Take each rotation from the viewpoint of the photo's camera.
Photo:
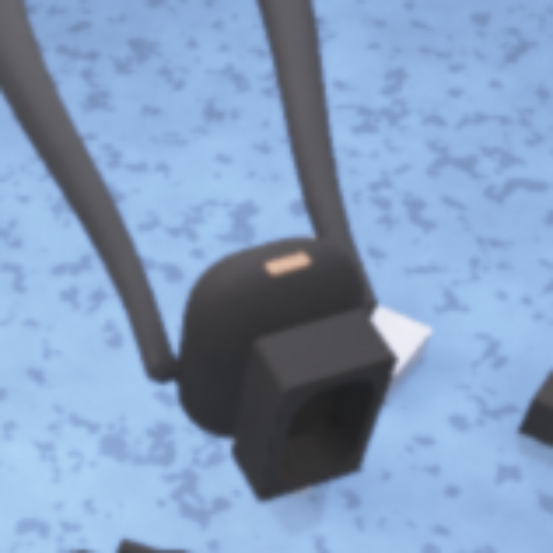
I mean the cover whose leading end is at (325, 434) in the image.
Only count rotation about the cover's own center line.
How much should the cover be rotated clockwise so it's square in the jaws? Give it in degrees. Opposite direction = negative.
-6
